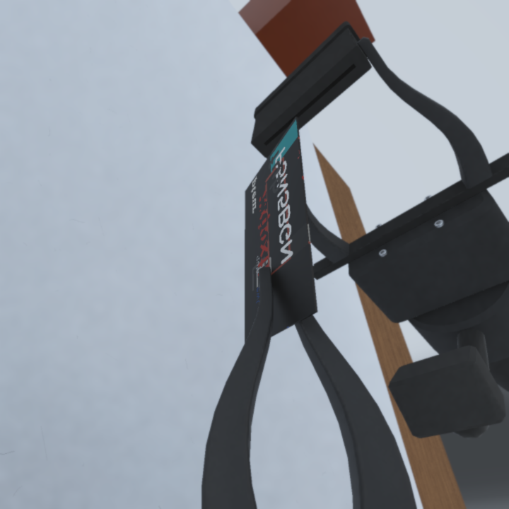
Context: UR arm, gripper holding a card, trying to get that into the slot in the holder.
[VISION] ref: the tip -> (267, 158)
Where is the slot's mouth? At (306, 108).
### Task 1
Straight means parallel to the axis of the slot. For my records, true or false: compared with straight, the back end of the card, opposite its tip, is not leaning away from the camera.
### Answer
False
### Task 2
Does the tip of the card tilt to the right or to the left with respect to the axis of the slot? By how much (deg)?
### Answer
Left, 5°
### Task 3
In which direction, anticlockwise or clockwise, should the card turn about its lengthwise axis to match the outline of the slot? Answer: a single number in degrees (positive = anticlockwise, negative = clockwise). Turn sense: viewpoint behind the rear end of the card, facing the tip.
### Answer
-20
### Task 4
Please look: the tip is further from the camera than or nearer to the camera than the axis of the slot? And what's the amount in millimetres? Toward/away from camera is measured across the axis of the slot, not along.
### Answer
Further, 17.1 mm
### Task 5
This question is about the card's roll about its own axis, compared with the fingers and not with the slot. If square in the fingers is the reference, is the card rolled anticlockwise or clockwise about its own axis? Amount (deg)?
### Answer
Clockwise, 26°
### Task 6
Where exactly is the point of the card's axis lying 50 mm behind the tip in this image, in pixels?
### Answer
(271, 248)
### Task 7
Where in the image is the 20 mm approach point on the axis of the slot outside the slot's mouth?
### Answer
(307, 125)
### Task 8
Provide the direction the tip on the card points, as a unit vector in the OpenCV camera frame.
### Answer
[-0.01, -0.88, 0.48]
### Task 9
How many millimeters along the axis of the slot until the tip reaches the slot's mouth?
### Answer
18.2 mm
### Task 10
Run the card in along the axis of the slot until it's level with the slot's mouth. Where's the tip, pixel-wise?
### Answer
(269, 141)
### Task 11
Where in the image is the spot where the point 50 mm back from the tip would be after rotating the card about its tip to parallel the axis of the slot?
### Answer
(260, 222)
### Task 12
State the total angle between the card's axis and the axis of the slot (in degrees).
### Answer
19°
